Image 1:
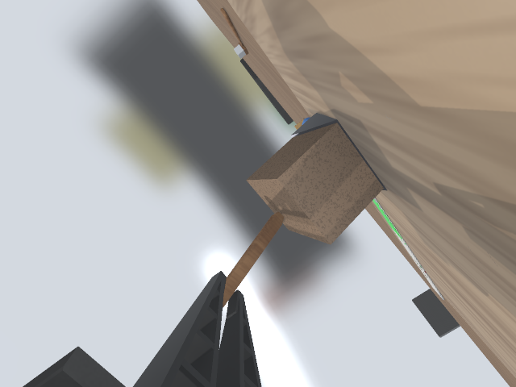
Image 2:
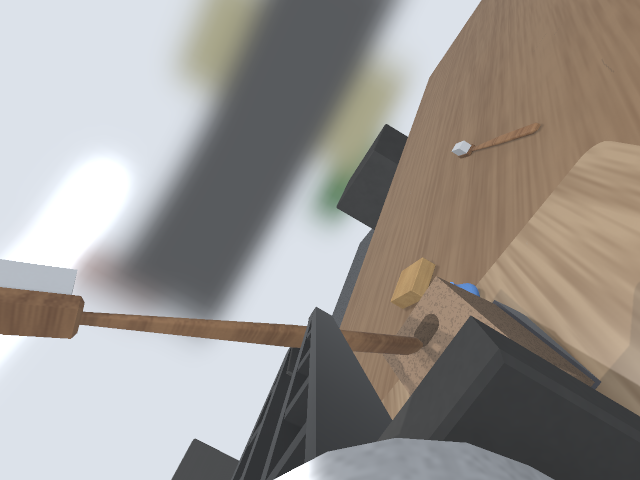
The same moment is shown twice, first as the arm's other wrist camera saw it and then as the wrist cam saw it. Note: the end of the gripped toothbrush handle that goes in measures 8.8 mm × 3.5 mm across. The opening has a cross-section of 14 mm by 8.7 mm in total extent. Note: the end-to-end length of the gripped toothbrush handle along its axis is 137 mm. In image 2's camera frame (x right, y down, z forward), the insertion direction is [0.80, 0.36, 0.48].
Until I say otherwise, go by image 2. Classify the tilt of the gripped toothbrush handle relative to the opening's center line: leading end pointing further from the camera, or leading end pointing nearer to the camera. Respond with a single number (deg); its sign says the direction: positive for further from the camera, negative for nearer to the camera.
0.9
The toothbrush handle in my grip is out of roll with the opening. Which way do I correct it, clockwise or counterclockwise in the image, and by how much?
Counterclockwise, by 16.5°.
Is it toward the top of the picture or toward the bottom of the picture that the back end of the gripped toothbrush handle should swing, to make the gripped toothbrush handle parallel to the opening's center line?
Up
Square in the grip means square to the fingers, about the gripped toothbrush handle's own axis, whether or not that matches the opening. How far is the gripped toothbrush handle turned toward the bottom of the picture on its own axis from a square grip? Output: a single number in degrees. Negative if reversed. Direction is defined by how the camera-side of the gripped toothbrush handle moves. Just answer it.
16.1
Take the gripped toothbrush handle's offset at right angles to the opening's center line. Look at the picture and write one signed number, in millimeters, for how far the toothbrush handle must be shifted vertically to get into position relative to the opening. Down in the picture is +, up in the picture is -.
-6.8 mm
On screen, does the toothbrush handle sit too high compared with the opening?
No
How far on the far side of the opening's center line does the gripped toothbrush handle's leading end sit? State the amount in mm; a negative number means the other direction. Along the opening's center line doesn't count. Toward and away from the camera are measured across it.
0.6
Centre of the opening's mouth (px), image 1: (273, 204)
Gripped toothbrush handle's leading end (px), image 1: (280, 214)
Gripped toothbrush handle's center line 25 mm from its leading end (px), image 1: (254, 251)
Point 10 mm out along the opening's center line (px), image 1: (260, 217)
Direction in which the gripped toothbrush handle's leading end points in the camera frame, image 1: [0.58, -0.77, 0.26]
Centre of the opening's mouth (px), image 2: (426, 330)
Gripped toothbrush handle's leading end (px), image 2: (418, 346)
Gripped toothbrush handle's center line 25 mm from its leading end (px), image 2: (367, 342)
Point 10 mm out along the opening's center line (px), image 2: (407, 323)
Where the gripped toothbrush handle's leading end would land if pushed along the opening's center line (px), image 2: (419, 347)
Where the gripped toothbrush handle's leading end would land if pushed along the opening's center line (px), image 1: (281, 213)
